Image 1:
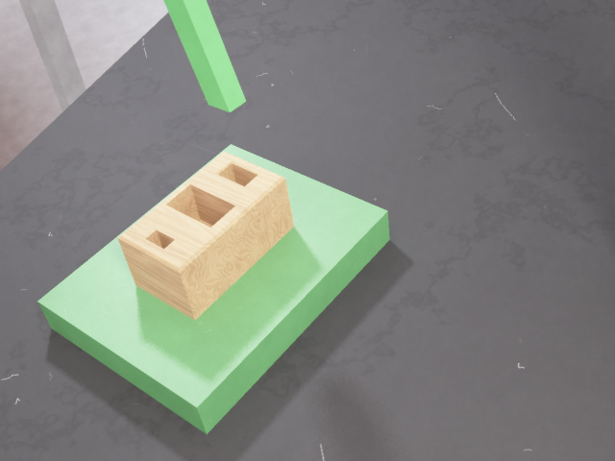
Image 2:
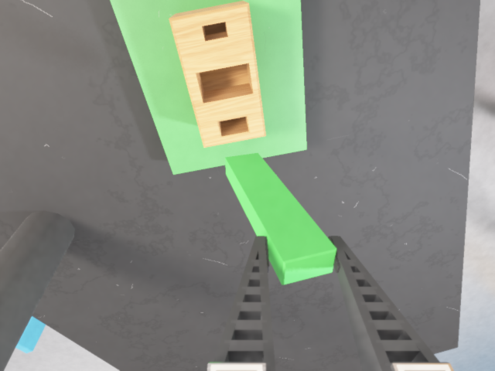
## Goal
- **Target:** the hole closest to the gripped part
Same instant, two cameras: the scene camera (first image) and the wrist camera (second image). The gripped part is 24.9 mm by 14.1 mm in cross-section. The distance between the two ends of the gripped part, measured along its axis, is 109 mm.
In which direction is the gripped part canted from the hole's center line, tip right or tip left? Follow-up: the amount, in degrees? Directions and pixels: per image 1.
Right, 9 degrees

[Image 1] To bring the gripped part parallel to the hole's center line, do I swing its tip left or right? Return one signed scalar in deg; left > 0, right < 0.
9

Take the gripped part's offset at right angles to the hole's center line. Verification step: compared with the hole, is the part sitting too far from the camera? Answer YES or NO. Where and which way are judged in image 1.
YES

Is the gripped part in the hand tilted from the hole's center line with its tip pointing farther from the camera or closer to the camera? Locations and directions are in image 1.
Closer

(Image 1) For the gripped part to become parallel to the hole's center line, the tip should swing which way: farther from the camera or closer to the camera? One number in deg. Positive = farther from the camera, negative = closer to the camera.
7

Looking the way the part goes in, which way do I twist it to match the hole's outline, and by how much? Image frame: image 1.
Counterclockwise, 9°

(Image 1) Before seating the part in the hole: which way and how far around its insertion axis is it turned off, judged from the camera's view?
clockwise 9°
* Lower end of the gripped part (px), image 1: (227, 103)
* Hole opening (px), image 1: (237, 173)
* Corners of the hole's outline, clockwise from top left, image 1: (217, 173), (231, 162), (257, 173), (244, 185)
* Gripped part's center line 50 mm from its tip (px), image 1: (199, 36)
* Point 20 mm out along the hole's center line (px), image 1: (232, 151)
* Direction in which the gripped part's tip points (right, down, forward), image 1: [0.29, 0.75, 0.59]
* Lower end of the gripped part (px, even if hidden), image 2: (241, 163)
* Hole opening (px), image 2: (233, 127)
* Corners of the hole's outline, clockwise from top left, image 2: (218, 122), (246, 116), (249, 131), (221, 137)
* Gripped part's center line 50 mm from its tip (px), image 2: (264, 197)
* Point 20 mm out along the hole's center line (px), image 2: (235, 136)
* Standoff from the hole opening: 55.5 mm
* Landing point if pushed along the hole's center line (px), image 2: (236, 132)
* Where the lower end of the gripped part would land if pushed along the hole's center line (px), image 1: (241, 168)

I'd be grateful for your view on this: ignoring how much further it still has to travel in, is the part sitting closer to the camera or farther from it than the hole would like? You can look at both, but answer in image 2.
farther

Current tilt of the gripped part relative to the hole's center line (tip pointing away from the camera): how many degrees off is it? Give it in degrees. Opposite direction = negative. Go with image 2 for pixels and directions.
3
